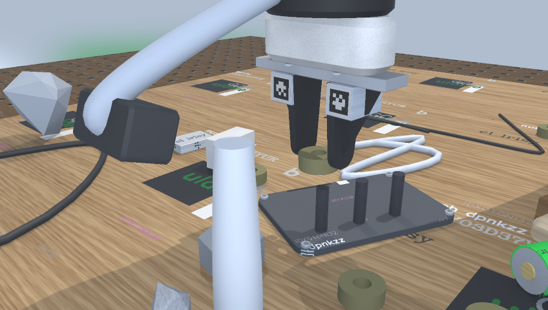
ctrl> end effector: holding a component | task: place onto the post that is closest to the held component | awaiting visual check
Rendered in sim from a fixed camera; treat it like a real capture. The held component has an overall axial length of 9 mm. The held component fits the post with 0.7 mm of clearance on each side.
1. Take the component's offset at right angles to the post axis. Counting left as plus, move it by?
-2.9 mm

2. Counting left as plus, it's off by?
2.9 mm

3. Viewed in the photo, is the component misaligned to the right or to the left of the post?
Left
